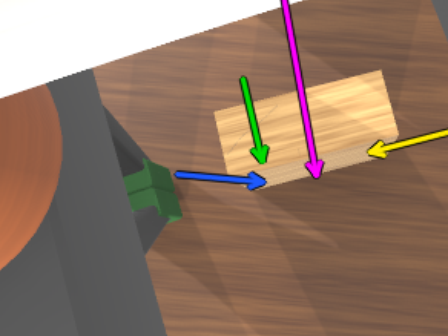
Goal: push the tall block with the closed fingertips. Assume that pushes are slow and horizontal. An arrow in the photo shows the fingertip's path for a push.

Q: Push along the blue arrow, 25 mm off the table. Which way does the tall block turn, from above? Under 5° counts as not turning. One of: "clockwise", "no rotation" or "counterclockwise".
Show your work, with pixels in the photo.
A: The push goes from [177, 174] to [262, 182].
In the photo, it goes mostly right.
The center of mass is at [309, 136].
The push's line passes below the center of mass.
Pushing right, below the center of mass, turns it counterclockwise.
Answer: counterclockwise
